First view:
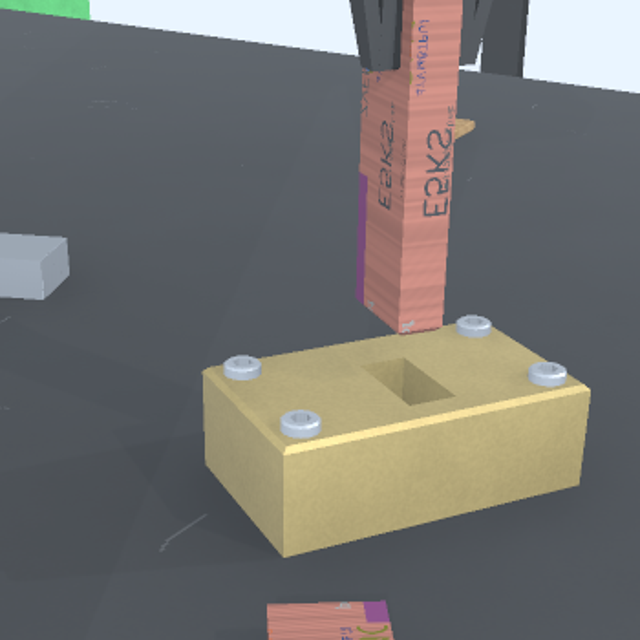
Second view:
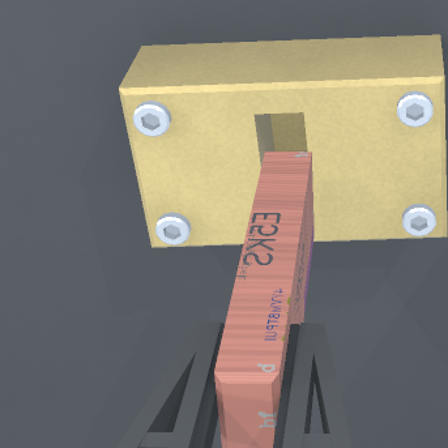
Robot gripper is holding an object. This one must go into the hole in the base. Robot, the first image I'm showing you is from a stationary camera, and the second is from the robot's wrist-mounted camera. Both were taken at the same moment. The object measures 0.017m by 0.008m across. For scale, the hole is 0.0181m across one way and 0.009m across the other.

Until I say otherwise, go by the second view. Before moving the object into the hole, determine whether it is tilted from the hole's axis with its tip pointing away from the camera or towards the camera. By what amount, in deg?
0 deg
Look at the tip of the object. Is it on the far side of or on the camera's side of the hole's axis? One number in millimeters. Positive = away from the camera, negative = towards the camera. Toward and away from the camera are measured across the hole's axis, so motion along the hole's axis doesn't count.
-1
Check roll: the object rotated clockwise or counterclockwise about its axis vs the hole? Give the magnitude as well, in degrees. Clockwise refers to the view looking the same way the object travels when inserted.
3 deg clockwise
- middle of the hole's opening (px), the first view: (406, 380)
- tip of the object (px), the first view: (397, 317)
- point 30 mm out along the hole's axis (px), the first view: (415, 213)
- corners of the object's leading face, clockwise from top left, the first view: (362, 304), (394, 300), (434, 330), (400, 335)
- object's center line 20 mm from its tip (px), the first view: (402, 201)
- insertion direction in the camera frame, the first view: [-0.01, 0.89, 0.46]
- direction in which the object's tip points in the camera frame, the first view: [-0.01, 0.89, 0.46]
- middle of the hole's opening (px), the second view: (283, 156)
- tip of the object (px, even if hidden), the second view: (290, 190)
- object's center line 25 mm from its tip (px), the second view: (275, 277)
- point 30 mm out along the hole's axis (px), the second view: (265, 250)
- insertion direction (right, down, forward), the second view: [-0.01, -0.51, 0.86]
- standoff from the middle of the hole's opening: 12 mm
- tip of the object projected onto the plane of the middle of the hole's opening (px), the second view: (296, 156)
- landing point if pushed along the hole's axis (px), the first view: (394, 383)
